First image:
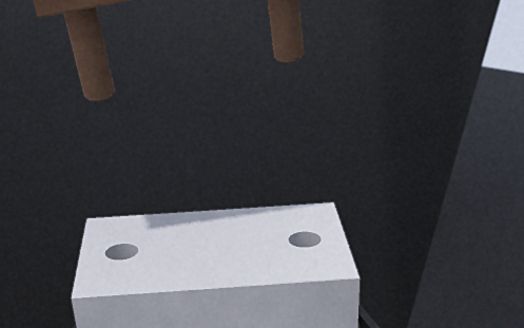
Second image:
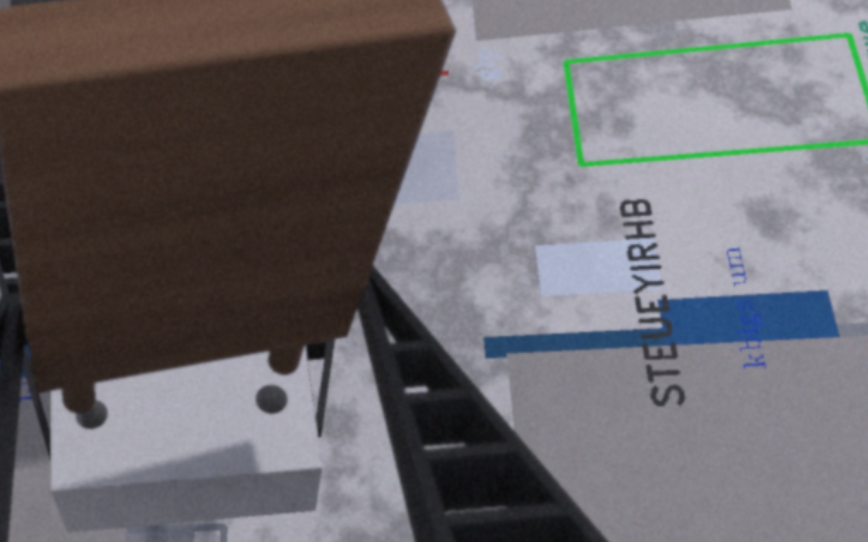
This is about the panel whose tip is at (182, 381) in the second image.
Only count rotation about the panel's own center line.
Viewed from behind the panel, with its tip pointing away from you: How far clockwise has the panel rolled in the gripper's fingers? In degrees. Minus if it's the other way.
-9
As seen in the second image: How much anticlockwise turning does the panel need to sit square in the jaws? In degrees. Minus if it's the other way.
-9
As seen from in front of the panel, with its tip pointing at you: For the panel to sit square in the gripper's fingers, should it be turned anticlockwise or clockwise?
anticlockwise
